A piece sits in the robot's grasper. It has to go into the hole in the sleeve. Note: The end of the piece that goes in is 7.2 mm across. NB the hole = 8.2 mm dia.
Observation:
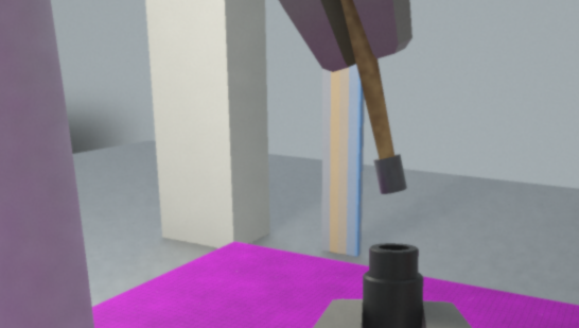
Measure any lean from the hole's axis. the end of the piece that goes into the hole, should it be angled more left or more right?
left
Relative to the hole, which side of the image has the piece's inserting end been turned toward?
Right
